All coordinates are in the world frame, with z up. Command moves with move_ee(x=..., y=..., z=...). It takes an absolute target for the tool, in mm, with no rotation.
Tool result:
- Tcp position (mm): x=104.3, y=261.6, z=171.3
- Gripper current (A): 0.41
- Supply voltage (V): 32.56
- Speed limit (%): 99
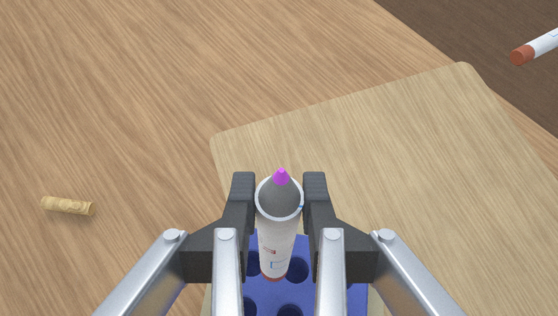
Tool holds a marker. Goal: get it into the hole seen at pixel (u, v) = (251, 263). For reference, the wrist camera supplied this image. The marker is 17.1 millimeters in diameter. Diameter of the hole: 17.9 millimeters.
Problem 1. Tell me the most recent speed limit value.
99%
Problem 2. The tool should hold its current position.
move_ee(x=104.3, y=261.6, z=171.3)
